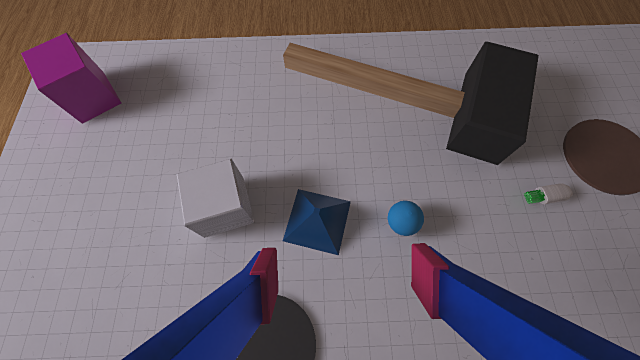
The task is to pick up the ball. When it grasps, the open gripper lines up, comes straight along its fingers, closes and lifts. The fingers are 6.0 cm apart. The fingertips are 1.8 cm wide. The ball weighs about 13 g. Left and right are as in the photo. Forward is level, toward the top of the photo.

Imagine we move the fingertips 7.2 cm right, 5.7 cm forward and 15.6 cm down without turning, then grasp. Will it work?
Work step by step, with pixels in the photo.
Open fingertips: (375, 227) and (436, 226)
Their height above the table: 1.7 cm
Way in: clear.
The fingers overlap it by 1.3 cm from their tips.
Width at the pads: 3.2 cm
Once gripped, the pads press on it about 15° from head-on.
Weight: about 13 g
Center of mass: (405, 218)
The pads can hold that.
Answer: Yes

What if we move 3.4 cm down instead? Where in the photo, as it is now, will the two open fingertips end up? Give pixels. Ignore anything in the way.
(286, 276) and (395, 273)

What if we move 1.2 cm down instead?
(281, 272) and (404, 268)

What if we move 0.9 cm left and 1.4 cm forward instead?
(259, 239) and (387, 235)

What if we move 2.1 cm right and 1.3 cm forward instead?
(324, 240) and (453, 236)

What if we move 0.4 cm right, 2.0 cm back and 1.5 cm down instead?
(288, 317) and (416, 313)

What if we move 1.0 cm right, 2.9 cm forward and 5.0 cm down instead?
(306, 232) and (401, 229)

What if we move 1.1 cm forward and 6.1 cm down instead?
(291, 262) and (384, 260)

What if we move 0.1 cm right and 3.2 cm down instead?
(288, 276) and (397, 273)
